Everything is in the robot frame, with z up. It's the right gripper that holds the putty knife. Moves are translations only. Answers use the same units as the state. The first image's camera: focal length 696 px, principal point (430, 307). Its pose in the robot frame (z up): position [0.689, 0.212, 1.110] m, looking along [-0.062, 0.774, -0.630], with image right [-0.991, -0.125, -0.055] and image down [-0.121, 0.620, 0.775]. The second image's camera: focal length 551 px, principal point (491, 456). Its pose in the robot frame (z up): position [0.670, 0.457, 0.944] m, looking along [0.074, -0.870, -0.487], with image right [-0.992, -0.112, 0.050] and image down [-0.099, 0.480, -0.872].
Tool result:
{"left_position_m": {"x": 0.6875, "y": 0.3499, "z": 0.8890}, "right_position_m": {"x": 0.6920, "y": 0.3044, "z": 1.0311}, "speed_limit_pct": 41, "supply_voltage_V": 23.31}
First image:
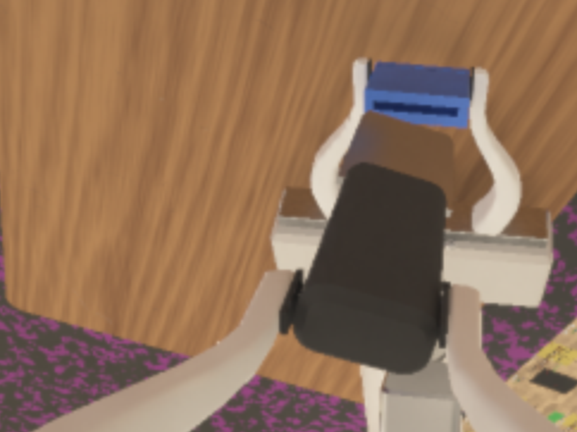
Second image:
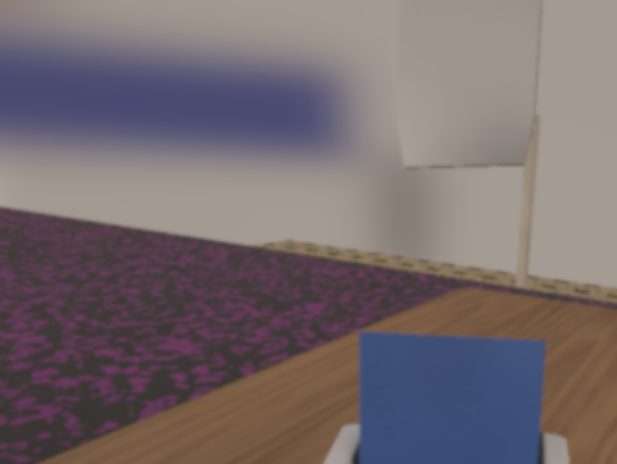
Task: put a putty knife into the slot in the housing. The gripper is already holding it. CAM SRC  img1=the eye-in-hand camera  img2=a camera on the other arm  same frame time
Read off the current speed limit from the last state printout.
41%
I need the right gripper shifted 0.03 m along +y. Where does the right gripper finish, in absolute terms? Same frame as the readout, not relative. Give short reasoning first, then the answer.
Now at {"x": 0.6920, "y": 0.3044, "z": 1.0311}
Move by {"x": 0.0000, "y": 0.0300, "z": 0.0000}
x: 0.6920 + 0.0000 = 0.6920
y: 0.3044 + 0.0300 = 0.3344
z: 1.0311 + 0.0000 = 1.0311
Final answer: {"x": 0.6920, "y": 0.3344, "z": 1.0311}
